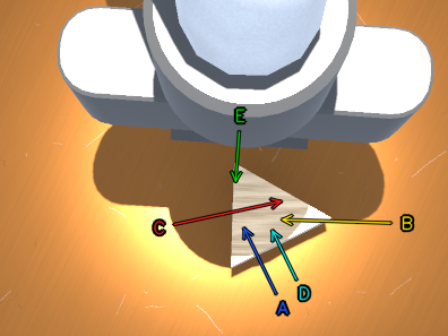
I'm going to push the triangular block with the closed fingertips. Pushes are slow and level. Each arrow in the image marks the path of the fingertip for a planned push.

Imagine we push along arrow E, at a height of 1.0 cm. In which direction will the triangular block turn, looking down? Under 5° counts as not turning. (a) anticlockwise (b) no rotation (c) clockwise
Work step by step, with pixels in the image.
The push goes from [239, 131] to [235, 181].
In the image, it goes mostly down.
The center of mass is at [264, 218].
The push's line passes left of the center of mass.
Pushing down, left of the center of mass, turns it counterclockwise.
Answer: a
